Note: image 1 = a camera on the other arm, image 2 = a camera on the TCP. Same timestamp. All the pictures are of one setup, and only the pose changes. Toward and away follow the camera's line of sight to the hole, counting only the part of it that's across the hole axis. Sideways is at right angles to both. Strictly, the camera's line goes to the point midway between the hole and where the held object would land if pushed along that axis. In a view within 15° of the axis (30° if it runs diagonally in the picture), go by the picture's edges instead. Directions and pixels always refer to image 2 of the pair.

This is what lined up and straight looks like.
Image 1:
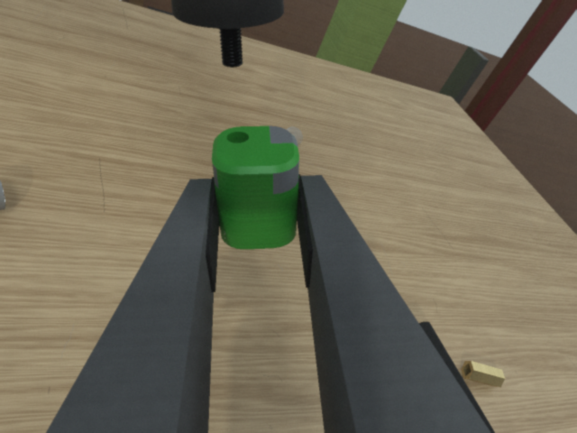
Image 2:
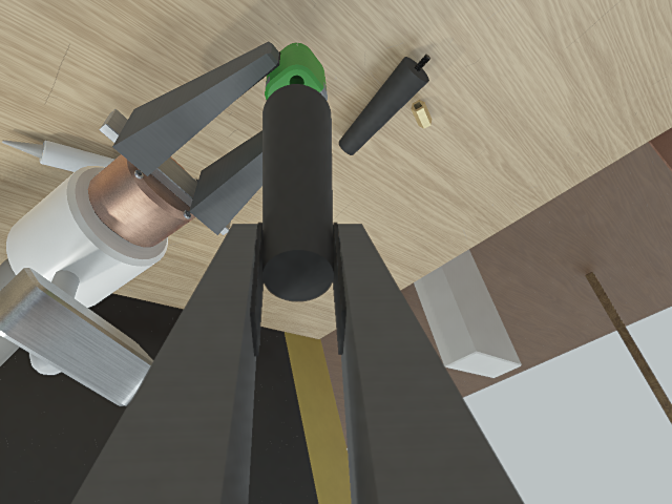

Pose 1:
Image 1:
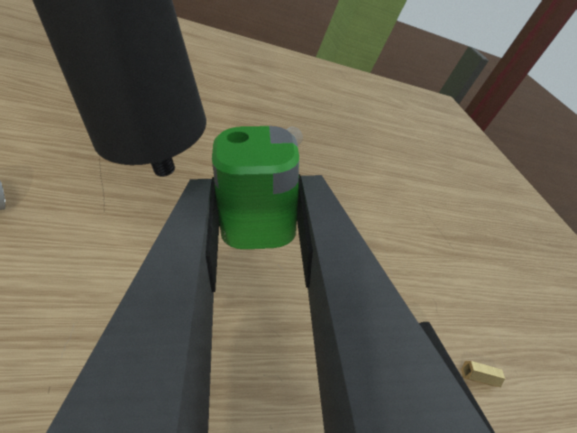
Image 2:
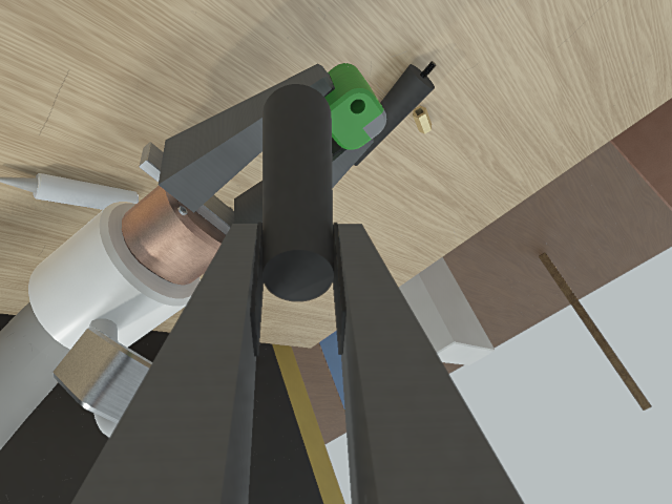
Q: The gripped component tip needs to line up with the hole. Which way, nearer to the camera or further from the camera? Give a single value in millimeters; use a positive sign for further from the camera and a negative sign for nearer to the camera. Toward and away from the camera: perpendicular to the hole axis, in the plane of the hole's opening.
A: 13.8
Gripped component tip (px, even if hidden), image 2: x=297, y=103
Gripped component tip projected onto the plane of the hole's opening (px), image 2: x=296, y=102

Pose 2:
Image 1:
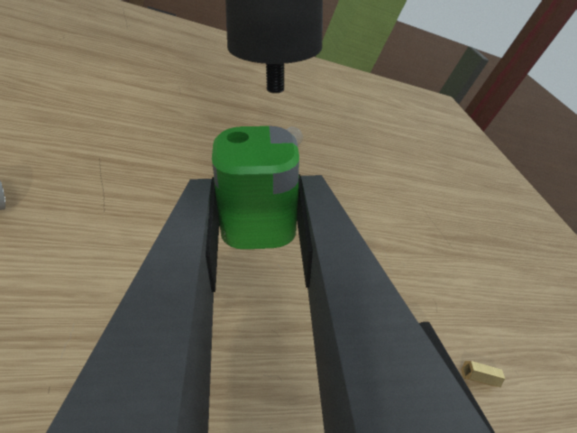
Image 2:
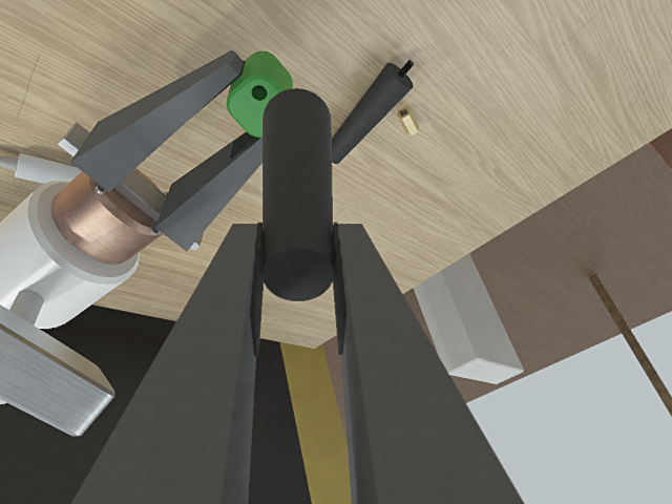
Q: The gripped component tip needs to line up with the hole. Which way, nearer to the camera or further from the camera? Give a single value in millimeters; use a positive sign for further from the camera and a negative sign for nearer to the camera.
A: -0.9
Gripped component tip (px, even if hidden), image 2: x=297, y=108
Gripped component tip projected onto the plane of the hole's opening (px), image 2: x=297, y=99

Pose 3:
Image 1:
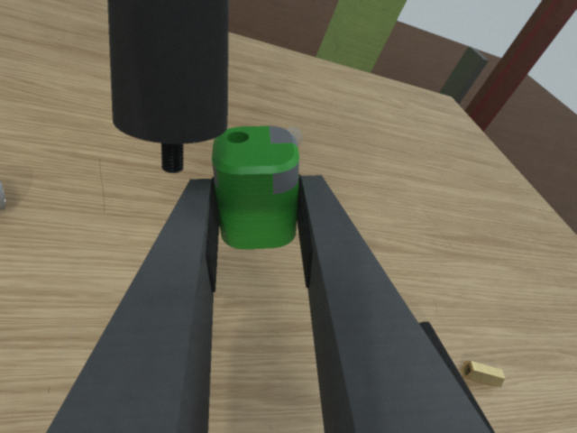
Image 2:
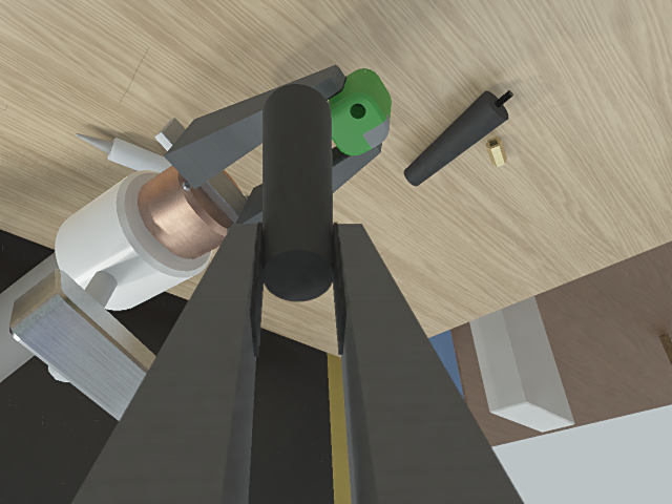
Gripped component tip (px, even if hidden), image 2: x=297, y=103
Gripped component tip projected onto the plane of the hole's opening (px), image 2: x=298, y=101

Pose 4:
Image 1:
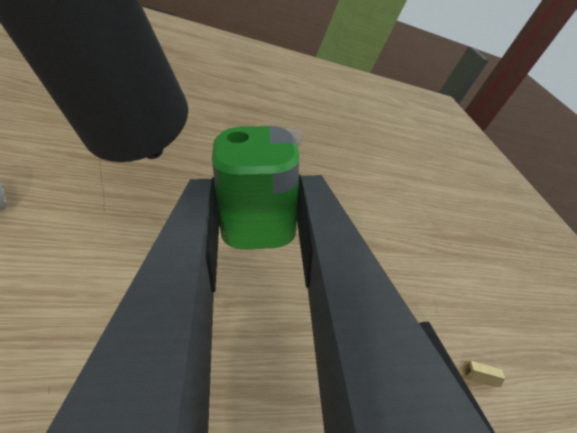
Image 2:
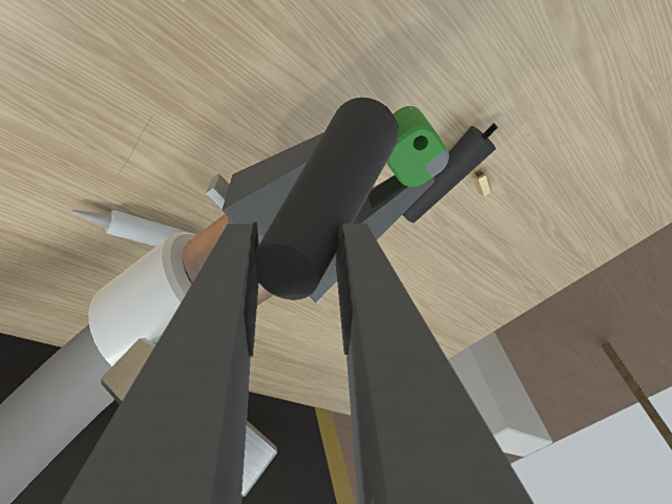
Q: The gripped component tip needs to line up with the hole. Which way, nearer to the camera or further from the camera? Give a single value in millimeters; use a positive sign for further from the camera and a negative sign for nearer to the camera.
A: 22.3
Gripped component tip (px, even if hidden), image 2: x=371, y=118
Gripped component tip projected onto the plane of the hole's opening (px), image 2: x=371, y=117
